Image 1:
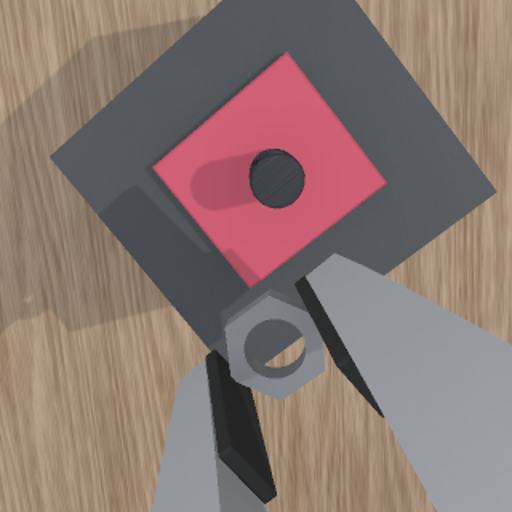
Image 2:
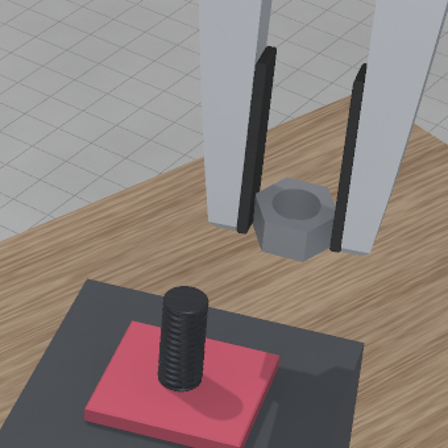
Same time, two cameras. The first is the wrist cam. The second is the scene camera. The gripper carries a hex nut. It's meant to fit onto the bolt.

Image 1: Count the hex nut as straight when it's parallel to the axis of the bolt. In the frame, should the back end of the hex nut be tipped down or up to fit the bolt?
down
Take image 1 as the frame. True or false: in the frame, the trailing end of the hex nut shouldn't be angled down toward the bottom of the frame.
False
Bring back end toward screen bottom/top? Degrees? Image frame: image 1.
Toward screen bottom, 3.0°
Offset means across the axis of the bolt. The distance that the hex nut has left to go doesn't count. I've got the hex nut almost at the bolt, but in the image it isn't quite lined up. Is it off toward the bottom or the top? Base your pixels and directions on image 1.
bottom
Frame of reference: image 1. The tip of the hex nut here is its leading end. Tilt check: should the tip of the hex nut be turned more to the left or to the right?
left
